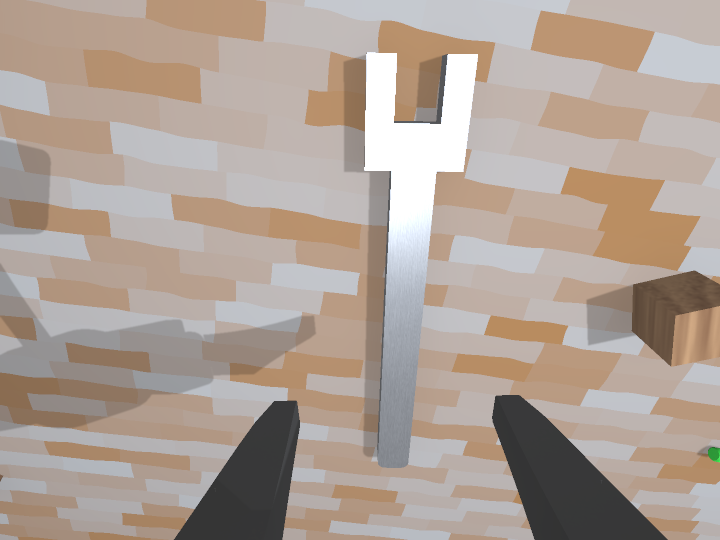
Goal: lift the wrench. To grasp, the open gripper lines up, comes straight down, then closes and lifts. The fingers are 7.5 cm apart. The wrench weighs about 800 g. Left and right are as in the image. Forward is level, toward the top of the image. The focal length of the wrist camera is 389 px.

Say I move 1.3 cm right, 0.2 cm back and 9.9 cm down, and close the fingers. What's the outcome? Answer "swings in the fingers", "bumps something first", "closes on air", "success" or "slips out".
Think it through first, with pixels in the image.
Open fingertips: [343, 291] and [465, 288]
Their height above the table: 0.8 cm
Way in: clear.
The fingers overlap it by 0.6 cm from their tips.
Width at the pads: 2.3 cm
Once gripped, the pads press on it head-on.
Weight: about 800 g
Center of mass: [404, 289], 0.0 cm horizontally from the middle of where it's gripped
The pads can hold that.
Answer: success
